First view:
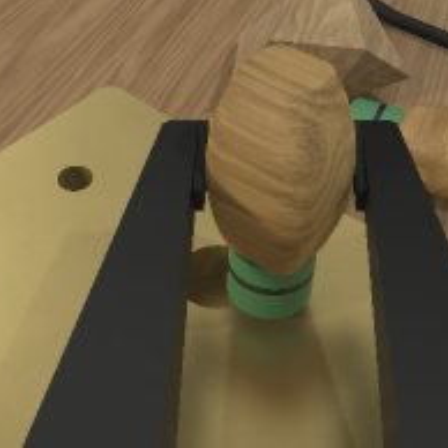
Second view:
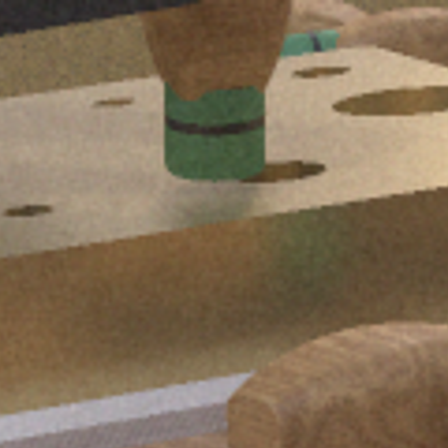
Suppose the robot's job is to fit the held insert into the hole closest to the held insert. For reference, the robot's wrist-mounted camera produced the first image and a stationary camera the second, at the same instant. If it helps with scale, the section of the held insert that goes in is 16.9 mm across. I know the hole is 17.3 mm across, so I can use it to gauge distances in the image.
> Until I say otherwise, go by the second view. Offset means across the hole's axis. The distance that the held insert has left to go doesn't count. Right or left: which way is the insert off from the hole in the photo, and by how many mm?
Left, 10 mm

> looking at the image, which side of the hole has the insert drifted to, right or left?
left

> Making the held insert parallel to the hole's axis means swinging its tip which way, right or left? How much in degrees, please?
Right, 4 deg

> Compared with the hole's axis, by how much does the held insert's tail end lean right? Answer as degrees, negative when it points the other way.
4

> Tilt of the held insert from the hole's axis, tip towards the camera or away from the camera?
Away

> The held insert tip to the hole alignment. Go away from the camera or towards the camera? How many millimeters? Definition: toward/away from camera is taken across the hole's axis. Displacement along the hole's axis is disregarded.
Away, 6 mm

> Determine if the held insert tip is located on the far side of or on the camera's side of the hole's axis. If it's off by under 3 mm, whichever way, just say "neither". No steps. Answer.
Camera's side
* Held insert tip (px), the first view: [269, 289]
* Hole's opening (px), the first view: [217, 276]
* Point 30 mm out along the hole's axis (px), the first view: [212, 182]
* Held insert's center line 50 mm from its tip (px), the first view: [286, 93]
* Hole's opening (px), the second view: [276, 171]
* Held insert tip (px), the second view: [215, 167]
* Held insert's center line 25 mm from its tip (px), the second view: [214, 15]
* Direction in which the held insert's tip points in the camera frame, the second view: [0.02, 0.85, 0.52]
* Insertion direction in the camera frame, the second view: [0.09, 0.90, 0.43]
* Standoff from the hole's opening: 3 mm
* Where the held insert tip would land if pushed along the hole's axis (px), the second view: [216, 184]
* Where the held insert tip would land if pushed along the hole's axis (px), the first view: [269, 297]
